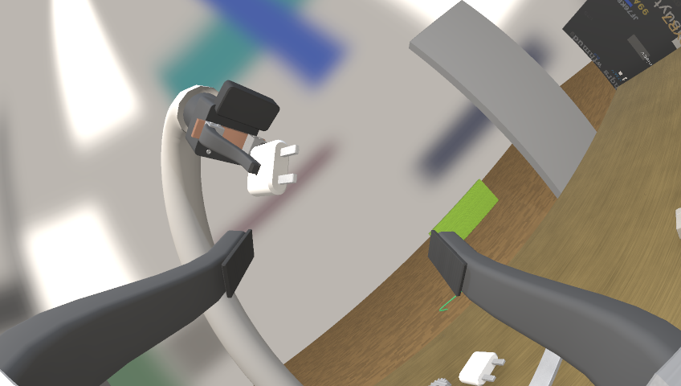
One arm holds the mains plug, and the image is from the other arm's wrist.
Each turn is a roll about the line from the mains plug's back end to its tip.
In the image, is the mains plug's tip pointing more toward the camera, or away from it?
toward
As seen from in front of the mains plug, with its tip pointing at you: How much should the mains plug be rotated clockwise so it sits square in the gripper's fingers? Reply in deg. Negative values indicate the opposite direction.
0
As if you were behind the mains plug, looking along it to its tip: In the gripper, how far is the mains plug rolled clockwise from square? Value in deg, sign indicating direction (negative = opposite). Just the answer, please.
0
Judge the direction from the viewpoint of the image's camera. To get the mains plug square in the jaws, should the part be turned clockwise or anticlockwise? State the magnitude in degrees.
0 deg
